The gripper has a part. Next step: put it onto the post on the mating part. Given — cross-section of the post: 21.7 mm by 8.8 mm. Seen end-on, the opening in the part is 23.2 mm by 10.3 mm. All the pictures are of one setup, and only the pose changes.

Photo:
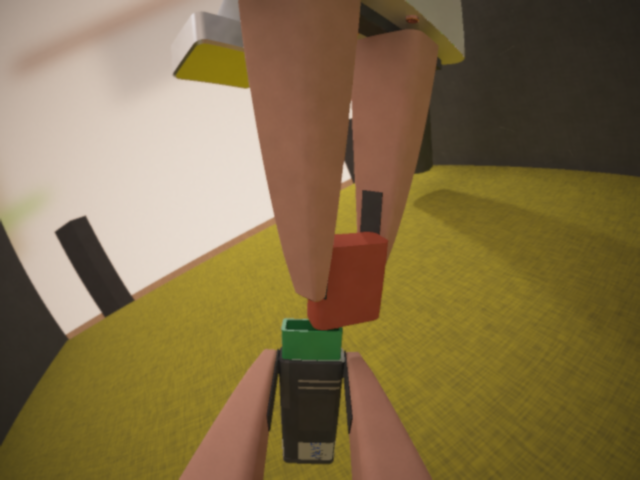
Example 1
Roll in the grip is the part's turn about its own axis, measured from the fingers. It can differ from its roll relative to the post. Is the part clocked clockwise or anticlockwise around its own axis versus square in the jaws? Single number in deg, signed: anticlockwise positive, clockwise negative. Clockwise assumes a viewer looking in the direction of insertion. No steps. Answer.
-26
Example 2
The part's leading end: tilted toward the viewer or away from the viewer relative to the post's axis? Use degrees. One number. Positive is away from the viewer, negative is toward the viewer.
3
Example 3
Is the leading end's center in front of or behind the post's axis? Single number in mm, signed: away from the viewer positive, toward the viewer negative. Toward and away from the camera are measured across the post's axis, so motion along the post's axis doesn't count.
6
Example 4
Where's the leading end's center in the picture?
(343, 316)

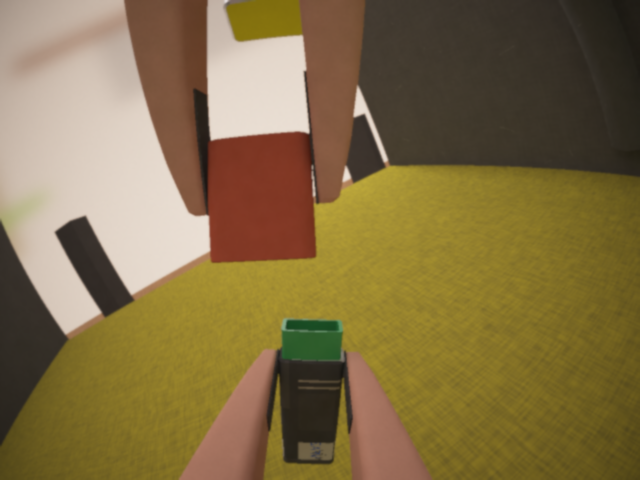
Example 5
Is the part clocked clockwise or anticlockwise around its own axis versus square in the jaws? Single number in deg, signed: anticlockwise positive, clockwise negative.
1
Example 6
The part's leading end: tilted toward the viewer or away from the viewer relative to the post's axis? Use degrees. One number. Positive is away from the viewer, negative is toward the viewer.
-15
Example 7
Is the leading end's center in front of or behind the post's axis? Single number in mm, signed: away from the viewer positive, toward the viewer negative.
-22
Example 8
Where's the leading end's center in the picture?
(264, 259)

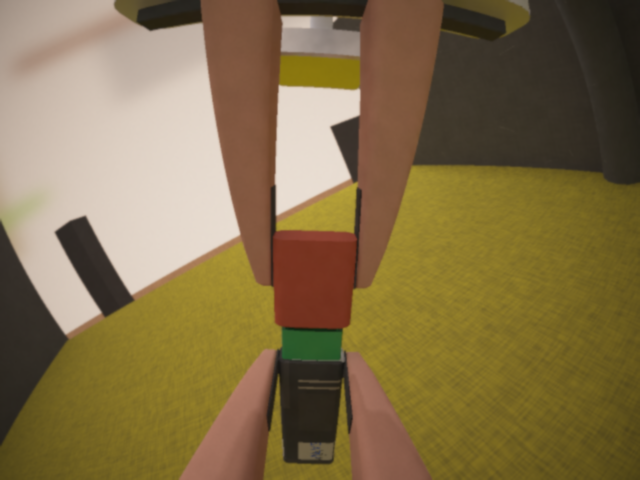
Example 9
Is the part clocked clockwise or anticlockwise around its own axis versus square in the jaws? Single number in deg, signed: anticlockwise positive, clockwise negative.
0
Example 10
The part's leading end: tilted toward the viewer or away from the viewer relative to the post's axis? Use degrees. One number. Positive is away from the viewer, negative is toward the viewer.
0
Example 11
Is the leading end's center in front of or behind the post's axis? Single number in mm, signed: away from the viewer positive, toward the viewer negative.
0
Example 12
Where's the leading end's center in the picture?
(312, 318)

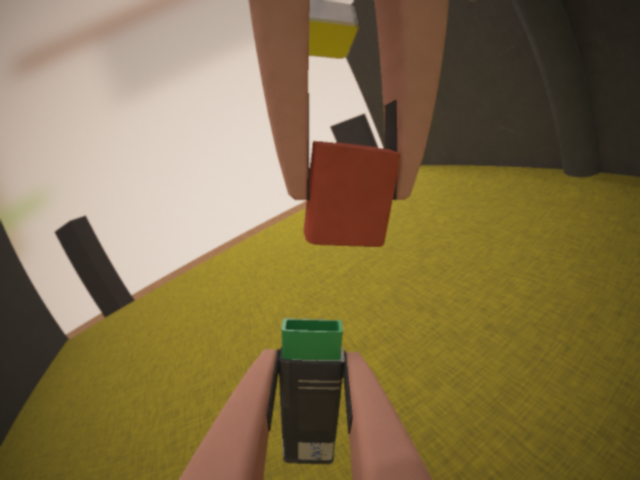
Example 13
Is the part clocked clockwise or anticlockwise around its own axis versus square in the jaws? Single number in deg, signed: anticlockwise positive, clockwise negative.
0
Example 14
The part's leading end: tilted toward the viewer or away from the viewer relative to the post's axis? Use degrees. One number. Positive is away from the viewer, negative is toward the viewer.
8
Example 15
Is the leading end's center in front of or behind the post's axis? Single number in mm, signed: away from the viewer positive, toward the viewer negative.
3
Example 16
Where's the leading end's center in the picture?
(343, 238)

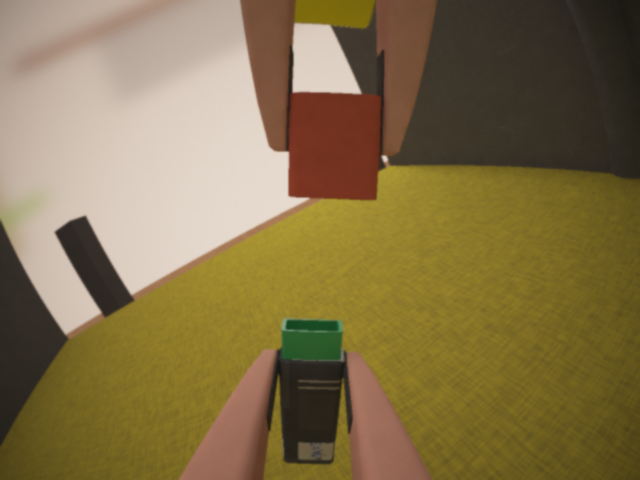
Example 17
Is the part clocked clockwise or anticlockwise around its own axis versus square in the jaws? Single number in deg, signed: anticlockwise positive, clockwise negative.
-2
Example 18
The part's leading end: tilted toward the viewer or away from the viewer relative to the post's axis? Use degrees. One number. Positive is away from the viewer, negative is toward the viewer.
0
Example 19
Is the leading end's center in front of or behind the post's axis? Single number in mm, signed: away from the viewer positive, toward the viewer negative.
-3
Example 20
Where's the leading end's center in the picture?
(332, 196)

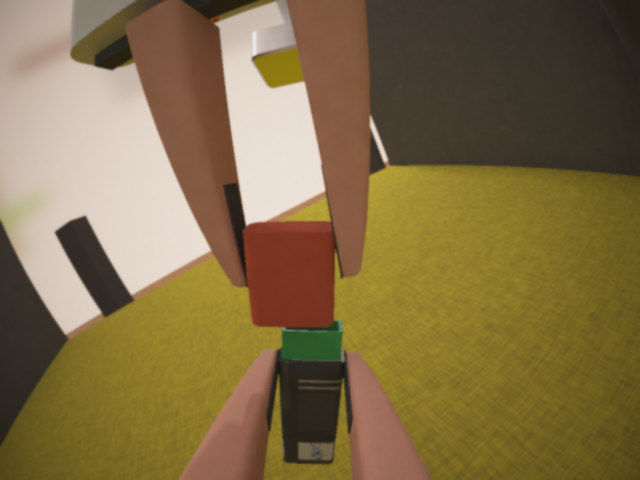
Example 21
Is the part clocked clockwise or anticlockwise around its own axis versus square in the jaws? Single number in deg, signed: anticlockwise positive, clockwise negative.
11
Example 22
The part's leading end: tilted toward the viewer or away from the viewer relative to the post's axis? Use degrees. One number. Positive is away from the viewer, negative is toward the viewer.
2
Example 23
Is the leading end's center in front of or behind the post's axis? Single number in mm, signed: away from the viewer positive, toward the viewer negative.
-7
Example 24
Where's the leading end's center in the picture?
(293, 316)

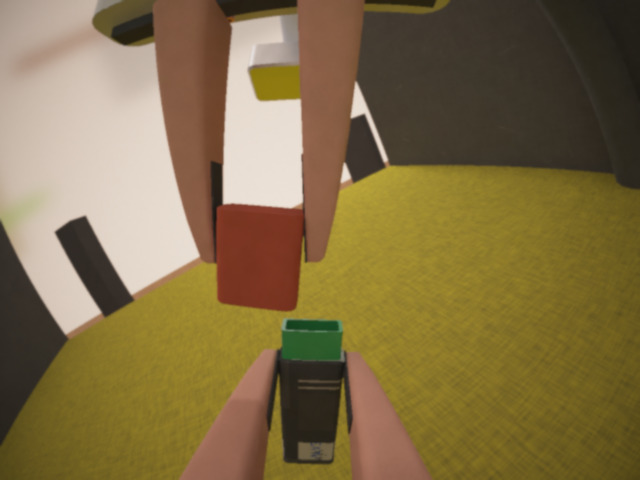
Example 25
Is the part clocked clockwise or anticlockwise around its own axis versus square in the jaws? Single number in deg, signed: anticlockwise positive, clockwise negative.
2
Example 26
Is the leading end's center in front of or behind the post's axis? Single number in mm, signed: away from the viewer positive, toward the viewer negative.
-3
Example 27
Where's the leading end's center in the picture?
(258, 299)

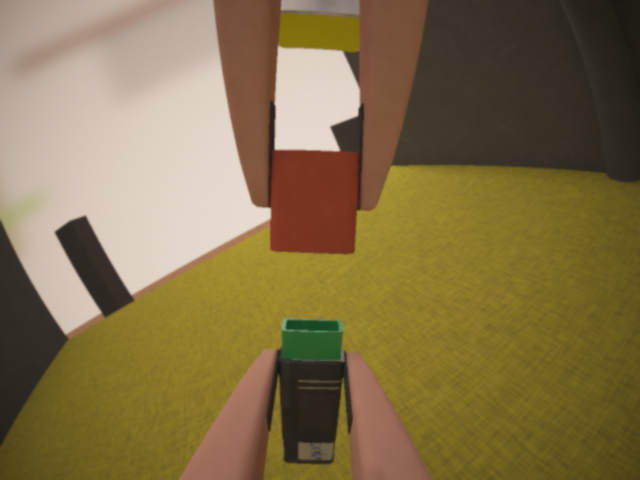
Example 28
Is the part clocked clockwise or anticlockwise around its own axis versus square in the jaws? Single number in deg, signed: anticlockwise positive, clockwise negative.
0
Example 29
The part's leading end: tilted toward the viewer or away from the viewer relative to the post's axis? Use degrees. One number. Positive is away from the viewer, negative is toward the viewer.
-6
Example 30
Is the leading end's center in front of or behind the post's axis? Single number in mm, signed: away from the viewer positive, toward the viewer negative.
-2
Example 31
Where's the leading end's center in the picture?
(312, 249)
